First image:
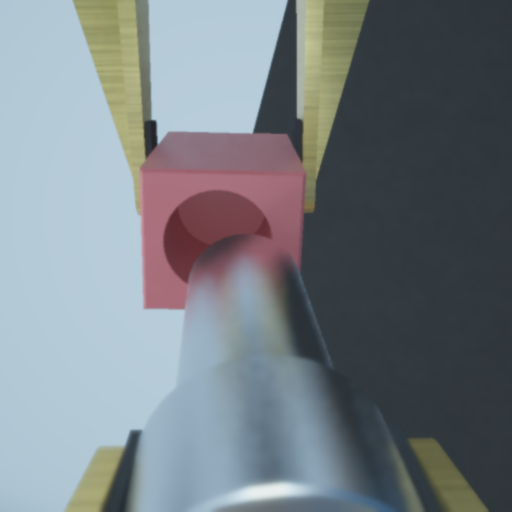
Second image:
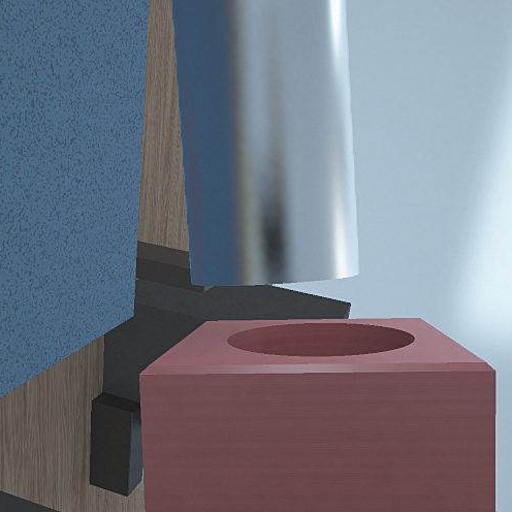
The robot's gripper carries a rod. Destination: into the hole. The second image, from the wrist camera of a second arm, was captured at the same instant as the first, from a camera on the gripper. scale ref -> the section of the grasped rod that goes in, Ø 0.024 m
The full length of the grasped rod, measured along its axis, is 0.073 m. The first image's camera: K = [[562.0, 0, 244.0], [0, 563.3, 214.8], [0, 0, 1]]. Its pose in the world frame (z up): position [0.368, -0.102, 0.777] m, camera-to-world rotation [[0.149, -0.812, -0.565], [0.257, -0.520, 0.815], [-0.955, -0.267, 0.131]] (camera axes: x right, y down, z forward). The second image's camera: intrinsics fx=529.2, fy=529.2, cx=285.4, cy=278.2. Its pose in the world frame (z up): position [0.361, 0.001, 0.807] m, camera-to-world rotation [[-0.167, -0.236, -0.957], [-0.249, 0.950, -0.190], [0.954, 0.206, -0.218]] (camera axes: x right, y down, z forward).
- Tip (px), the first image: (244, 287)
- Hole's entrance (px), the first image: (217, 243)
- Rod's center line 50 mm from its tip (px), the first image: (262, 450)
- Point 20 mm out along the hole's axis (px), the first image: (214, 279)
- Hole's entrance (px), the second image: (319, 336)
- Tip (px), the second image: (275, 277)
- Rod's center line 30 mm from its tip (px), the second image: (262, 64)
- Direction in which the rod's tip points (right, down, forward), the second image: [0.06, 1.00, 0.07]
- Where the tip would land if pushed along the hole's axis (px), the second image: (276, 328)
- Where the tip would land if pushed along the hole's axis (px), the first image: (244, 273)

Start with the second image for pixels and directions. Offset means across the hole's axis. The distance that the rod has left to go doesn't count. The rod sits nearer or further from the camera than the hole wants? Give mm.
Further, 7 mm.

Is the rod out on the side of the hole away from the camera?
Yes
